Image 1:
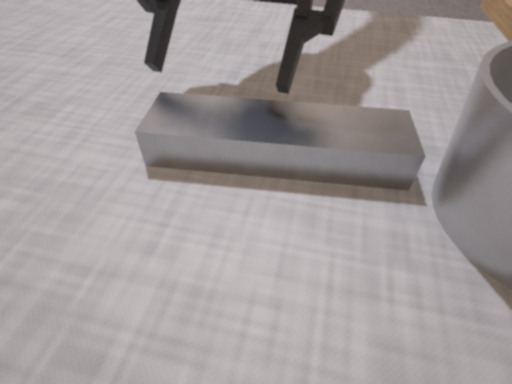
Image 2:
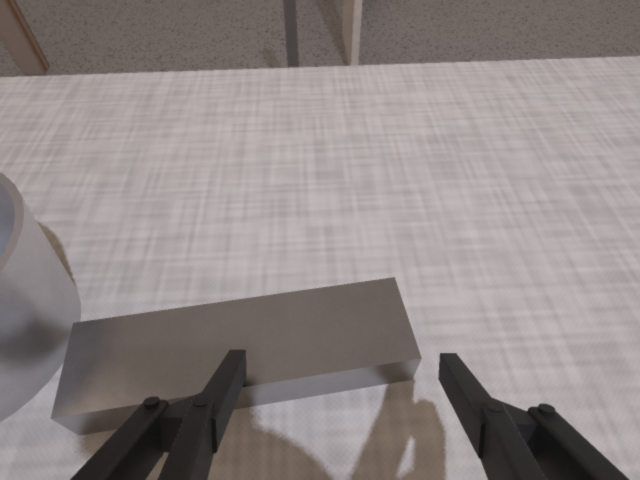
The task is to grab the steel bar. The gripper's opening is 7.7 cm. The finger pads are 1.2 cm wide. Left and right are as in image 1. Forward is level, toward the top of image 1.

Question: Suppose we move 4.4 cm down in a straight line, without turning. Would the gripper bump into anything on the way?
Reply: Yes
